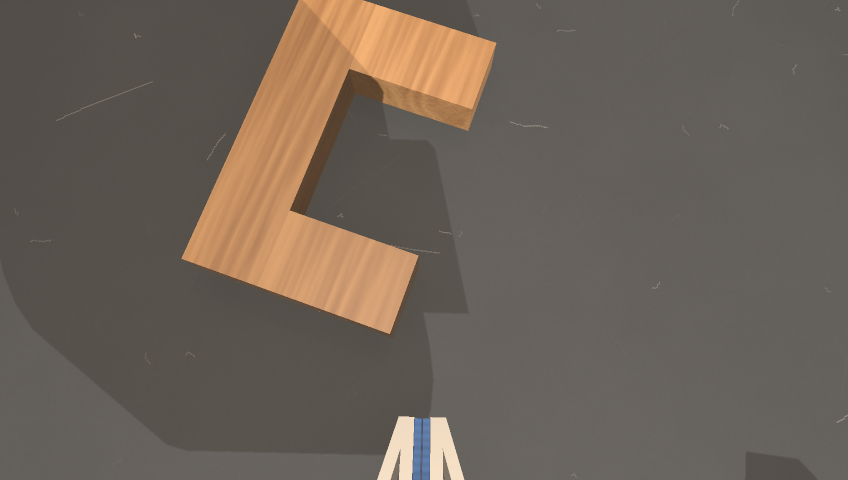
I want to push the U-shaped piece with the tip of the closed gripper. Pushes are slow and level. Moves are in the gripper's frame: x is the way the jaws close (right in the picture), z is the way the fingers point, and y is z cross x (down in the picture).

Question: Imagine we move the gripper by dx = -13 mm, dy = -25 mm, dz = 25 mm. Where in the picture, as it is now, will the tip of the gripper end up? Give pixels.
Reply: (371, 269)

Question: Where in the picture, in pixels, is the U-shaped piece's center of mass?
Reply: (332, 150)

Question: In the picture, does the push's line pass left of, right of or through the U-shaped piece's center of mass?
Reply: Through it

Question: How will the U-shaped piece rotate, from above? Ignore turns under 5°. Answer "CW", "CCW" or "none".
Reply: none

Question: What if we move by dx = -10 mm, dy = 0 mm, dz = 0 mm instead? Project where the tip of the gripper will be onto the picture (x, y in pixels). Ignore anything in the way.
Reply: (378, 423)

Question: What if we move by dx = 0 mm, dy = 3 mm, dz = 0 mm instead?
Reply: (422, 433)
